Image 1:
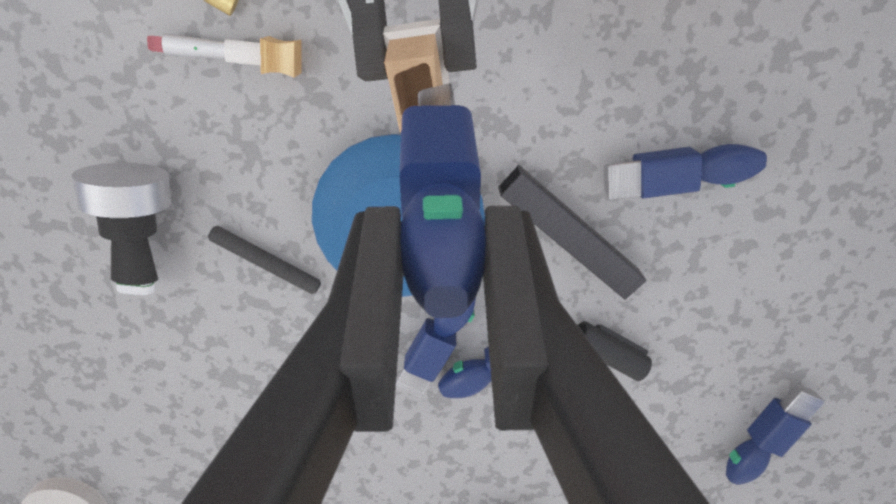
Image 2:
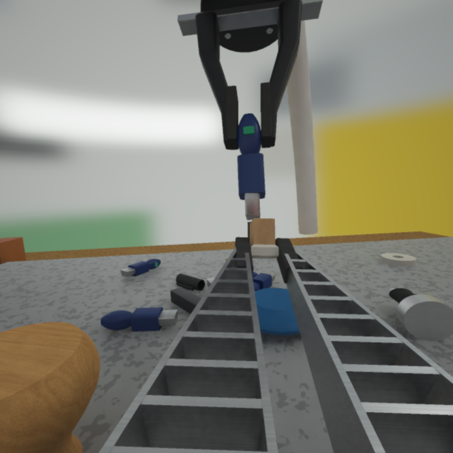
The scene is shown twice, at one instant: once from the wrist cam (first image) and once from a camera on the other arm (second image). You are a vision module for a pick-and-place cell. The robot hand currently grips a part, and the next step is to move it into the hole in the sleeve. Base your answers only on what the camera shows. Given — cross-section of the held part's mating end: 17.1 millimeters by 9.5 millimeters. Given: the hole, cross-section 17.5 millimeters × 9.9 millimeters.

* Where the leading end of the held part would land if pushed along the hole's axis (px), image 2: x=253, y=221

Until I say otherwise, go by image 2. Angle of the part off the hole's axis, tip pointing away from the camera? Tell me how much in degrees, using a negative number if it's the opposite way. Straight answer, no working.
+1
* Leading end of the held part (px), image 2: x=253, y=218

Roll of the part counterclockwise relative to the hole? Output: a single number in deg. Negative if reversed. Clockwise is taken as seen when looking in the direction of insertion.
-8
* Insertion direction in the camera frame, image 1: [0.00, -0.66, 0.75]
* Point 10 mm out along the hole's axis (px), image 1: x=414, y=113
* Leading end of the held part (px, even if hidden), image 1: x=435, y=112

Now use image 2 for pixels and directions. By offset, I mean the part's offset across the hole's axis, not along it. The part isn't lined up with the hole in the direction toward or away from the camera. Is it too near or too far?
Too far

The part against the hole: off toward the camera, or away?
away
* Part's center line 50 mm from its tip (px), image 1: x=441, y=225
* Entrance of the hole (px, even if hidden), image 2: x=261, y=220

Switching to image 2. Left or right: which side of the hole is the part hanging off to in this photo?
left

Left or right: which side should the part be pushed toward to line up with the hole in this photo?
right
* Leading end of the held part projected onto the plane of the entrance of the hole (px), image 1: x=436, y=107
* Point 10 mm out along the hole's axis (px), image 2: x=261, y=205
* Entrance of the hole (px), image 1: x=416, y=96
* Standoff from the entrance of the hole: 3 mm
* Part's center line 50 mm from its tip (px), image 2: x=249, y=146

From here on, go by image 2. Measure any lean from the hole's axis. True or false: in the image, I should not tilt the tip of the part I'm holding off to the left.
False

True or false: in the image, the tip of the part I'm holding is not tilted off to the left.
True
